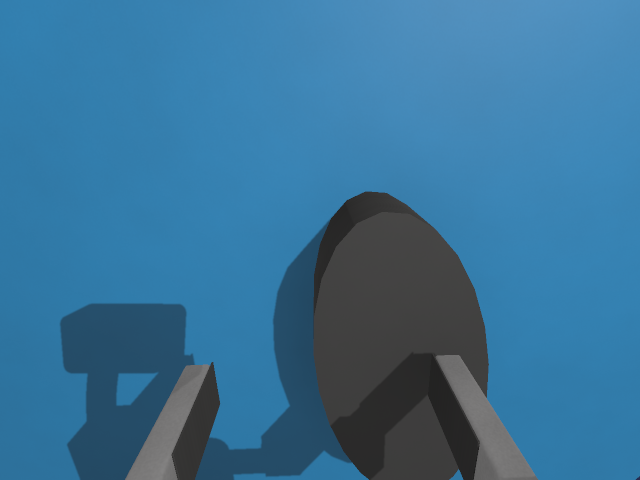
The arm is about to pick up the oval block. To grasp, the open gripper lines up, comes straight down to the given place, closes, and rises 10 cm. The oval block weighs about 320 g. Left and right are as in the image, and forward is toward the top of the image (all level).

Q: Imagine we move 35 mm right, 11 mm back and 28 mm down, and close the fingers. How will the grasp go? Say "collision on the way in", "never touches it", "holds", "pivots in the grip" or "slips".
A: holds

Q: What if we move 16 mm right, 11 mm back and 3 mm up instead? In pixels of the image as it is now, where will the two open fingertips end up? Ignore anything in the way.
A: (256, 410) and (467, 402)

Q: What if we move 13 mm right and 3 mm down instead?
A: (251, 377) and (459, 369)

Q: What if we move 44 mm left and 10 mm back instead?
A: (113, 404) and (322, 396)

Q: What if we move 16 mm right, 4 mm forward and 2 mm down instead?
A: (256, 370) and (467, 361)

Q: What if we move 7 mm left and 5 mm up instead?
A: (194, 394) and (415, 385)

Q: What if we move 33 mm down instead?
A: (235, 334) and (407, 327)

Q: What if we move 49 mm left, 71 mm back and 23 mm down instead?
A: (151, 458) and (311, 451)

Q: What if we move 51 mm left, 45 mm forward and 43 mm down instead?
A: (125, 242) and (304, 236)
